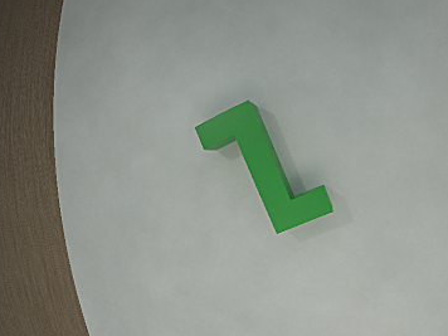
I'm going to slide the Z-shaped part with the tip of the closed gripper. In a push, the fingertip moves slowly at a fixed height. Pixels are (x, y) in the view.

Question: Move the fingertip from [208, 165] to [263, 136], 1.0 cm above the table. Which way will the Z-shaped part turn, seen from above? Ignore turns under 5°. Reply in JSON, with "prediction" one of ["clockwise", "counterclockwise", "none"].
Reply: {"prediction": "clockwise"}
